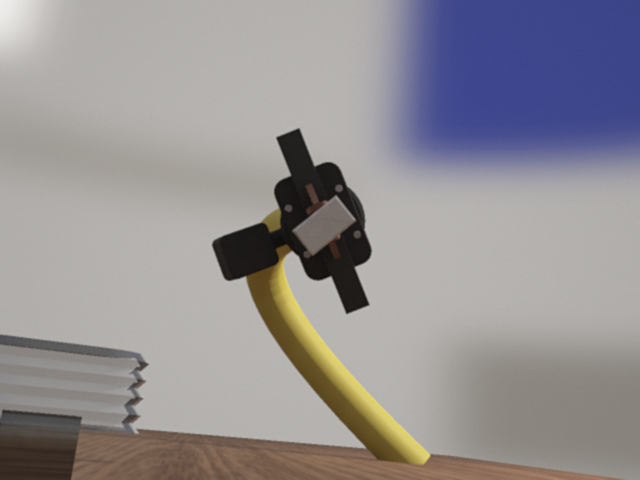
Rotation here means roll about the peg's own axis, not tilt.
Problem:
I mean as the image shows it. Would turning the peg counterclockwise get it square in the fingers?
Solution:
no
